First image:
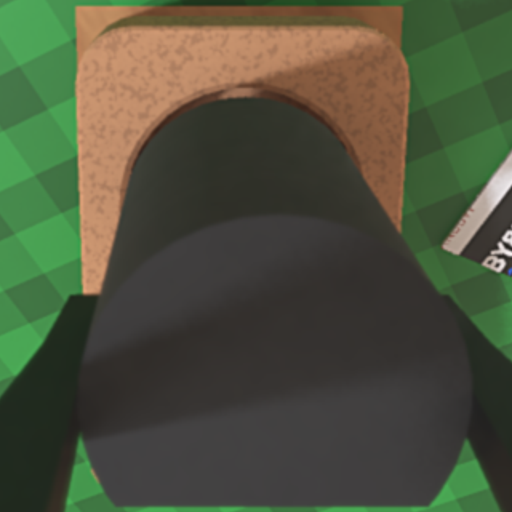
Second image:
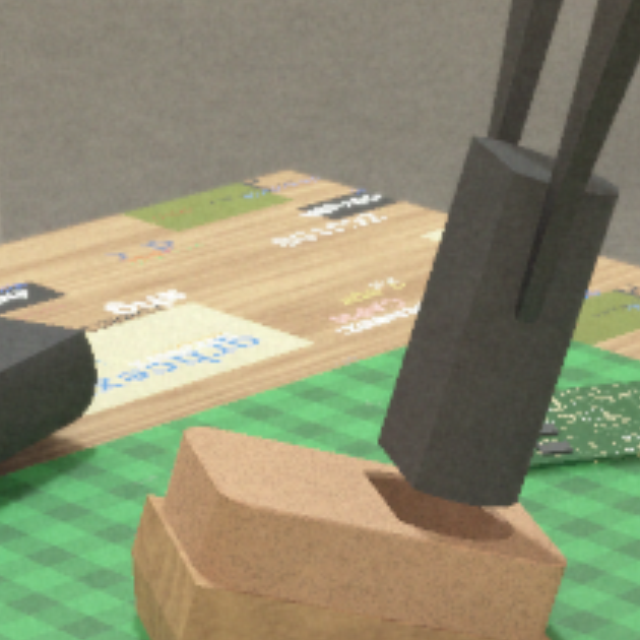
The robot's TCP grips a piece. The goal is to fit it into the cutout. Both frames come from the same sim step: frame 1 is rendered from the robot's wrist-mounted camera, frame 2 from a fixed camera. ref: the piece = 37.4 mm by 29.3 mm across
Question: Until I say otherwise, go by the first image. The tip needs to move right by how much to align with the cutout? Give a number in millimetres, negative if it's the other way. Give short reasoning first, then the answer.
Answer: Tip at (243, 218), cutout at (242, 206)
Gap along the axis ≈ 7.5 mm
Pushed straight in, it lands at (241, 206)
Its miss has a component of 0.8 px left
Scale that way ≈ 6.23 px/mm
Offset = 0.8 / 6.23 = 0.1 mm
Final answer: 0.1
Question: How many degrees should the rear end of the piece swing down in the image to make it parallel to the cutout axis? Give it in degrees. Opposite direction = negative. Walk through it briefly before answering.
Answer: Tip at (243, 218)
50 mm back along its center line: (261, 327)
If it were straight, that would be at (261, 329)
The difference has a component of 2.5 px up in the image
At about 8.31 px/mm, that's 2.5 / 8.31 = 0.3 mm
Its rear end leans asin(0.3 / 50) = 0° that way
Final answer: 0
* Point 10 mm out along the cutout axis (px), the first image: (245, 222)
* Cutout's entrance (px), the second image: (429, 505)
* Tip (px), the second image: (438, 474)
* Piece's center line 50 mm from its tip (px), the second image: (506, 262)
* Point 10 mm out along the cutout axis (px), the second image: (441, 464)
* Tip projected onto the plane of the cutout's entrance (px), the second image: (429, 505)
